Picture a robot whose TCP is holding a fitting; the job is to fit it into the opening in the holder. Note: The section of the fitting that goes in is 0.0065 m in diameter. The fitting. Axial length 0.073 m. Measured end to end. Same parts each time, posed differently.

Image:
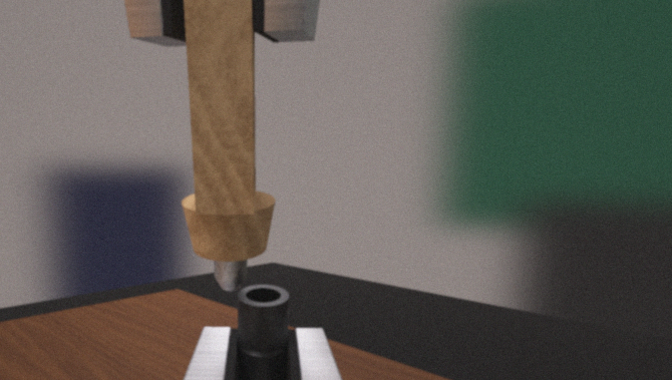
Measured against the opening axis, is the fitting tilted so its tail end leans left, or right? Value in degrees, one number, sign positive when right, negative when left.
0
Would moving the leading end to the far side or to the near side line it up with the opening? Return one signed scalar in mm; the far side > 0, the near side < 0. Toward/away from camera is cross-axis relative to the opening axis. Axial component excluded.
-3.5
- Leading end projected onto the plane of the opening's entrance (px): [231, 287]
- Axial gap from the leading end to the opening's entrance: 0.2 mm

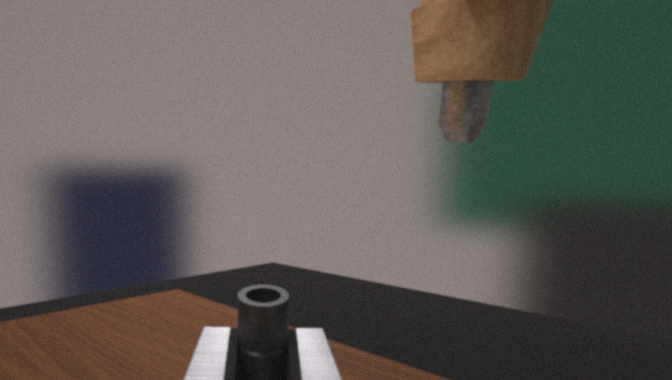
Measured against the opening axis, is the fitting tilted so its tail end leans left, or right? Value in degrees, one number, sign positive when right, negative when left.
0
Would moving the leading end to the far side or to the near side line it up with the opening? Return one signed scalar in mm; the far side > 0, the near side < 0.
3.4
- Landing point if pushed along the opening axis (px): [435, 319]
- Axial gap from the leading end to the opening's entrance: 29.5 mm

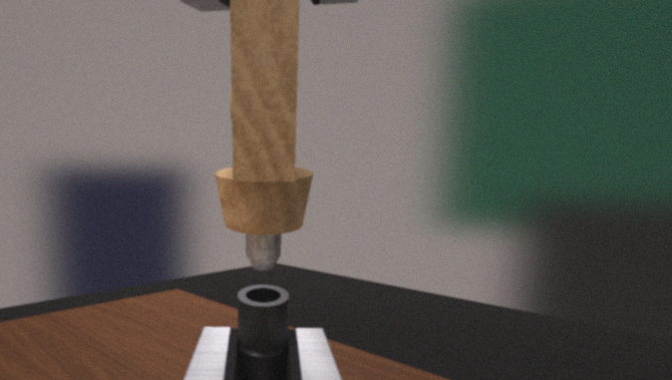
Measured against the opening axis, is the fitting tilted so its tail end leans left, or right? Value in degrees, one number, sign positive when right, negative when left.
0
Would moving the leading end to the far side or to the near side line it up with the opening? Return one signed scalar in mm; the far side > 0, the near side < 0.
0.0
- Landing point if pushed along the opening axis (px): [263, 294]
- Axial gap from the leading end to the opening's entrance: 5.7 mm
